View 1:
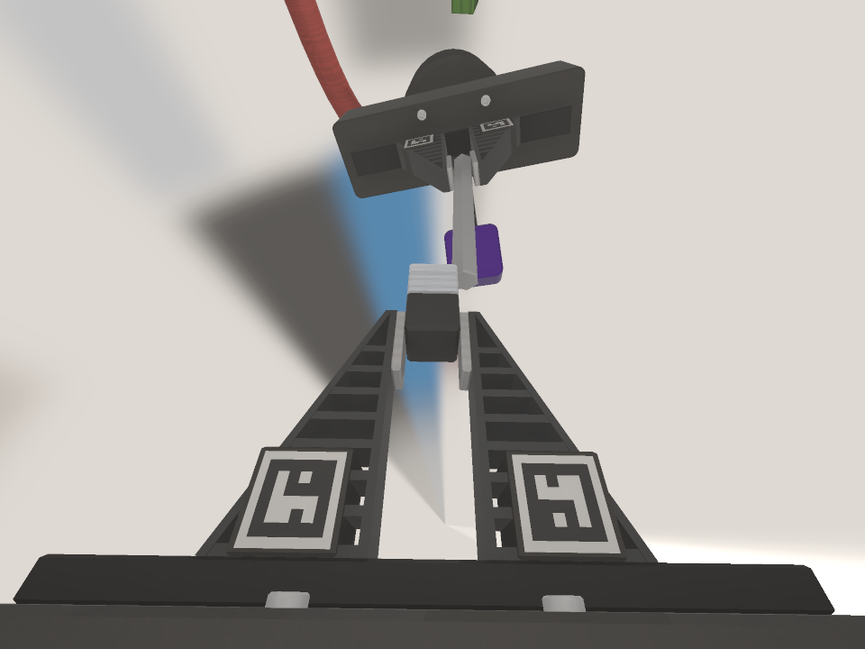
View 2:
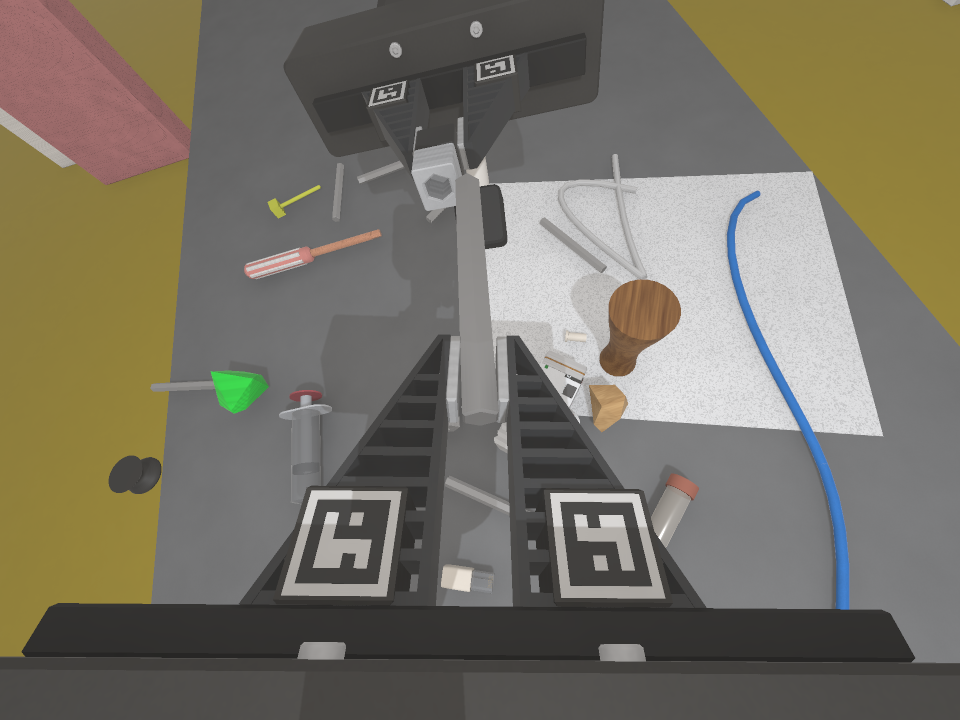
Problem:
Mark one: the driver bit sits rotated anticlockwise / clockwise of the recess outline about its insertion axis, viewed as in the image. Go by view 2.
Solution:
clockwise
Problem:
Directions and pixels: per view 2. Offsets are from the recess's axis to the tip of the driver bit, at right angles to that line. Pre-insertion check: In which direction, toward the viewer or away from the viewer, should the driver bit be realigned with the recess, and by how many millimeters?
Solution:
Away from the viewer, 3.1 mm
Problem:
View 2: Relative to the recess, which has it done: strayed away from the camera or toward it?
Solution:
toward
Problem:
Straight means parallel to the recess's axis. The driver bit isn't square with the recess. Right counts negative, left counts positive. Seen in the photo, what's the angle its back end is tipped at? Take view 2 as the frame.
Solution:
-2°
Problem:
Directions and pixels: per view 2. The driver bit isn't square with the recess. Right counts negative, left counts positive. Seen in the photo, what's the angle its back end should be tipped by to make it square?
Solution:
2°
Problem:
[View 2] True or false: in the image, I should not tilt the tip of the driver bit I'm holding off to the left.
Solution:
True
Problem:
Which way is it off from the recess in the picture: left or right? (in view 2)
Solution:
Right
